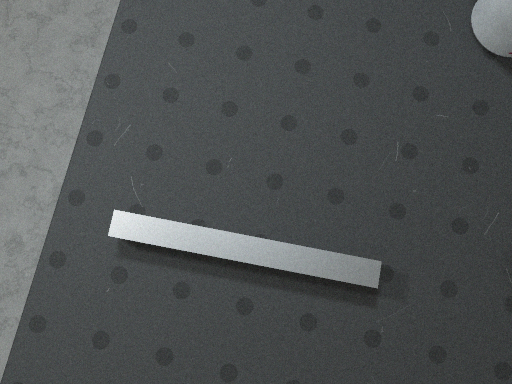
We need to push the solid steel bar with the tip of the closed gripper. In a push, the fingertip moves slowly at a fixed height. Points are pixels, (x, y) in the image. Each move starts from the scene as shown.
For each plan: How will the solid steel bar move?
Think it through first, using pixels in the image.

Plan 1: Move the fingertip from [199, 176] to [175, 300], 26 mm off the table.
Center of mass: [244, 248]
Looking along the push, its line passes 50 mm right of the center of mass.
Pushing on the right turns it counterclockwise.
Answer: It slides, and turns counterclockwise by about 30° (seen from above).

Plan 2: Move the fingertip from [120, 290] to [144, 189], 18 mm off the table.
Center of mass: [244, 248]
Looking along the push, its line passes 99 mm left of the center of mass.
Pushing on the left turns it clockwise.
Answer: It slides, and turns clockwise by about 20° (seen from above).

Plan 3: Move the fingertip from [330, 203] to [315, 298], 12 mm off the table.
Center of mass: [244, 248]
Looking along the push, its line passes 69 mm left of the center of mass.
Pushing on the left turns it clockwise.
Answer: It slides, and turns clockwise by about 20° (seen from above).

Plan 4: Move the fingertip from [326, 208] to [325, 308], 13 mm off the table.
Center of mass: [244, 248]
Looking along the push, its line passes 72 mm left of the center of mass.
Pushing on the left turns it clockwise.
Answer: It slides, and turns clockwise by about 20° (seen from above).

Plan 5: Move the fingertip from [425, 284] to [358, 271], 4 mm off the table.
Center of mass: [244, 248]
The line of the push goes through the center of mass.
That leaves almost no lever to turn it.
Answer: It slides along with almost no turn.

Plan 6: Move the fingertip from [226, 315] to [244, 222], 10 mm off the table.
Center of mass: [244, 248]
Looking along the push, its line passes 5 mm left of the center of mass.
Pushing on the left turns it clockwise.
Answer: It slides, and turns clockwise by about 20° (seen from above).

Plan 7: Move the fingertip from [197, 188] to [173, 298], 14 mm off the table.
Center of mass: [244, 248]
Looking along the push, its line passes 53 mm right of the center of mass.
Pushing on the right turns it counterclockwise.
Answer: It slides, and turns counterclockwise by about 30° (seen from above).

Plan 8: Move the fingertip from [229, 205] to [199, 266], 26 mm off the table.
Center of mass: [244, 248]
Looking along the push, its line passes 28 mm right of the center of mass.
Pushing on the right turns it counterclockwise.
Answer: It slides, and turns counterclockwise by about 15° (seen from above).
